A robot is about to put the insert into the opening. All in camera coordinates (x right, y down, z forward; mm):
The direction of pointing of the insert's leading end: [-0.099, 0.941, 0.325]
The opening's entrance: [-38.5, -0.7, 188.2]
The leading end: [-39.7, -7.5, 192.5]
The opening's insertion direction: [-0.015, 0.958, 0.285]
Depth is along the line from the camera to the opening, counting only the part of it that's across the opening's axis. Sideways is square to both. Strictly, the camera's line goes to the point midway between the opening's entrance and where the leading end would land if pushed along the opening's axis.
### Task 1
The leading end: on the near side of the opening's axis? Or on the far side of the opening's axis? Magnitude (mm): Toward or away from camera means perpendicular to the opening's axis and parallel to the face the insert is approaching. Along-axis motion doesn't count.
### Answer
6.2 mm to the far side

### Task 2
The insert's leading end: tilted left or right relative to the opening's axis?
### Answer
left

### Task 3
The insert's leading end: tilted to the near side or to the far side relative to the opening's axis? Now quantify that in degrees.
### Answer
3.4° to the far side
